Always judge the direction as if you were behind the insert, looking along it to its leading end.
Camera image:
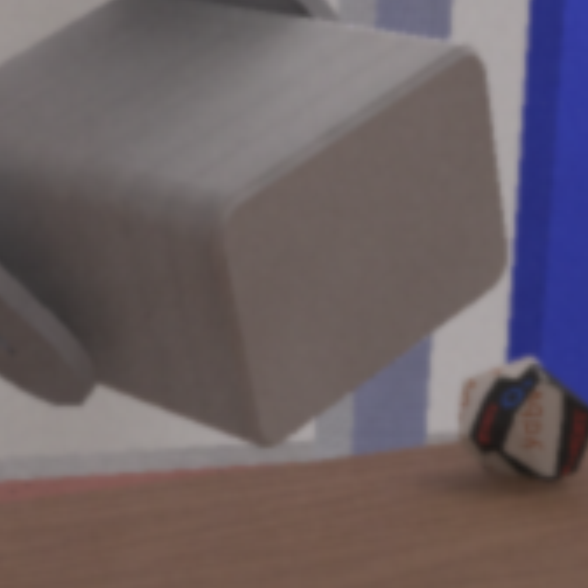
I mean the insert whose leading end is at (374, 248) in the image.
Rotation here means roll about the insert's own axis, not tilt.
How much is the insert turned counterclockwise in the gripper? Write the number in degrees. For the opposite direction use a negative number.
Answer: +21

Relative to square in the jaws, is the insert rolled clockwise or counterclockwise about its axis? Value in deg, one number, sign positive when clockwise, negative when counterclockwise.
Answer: -21
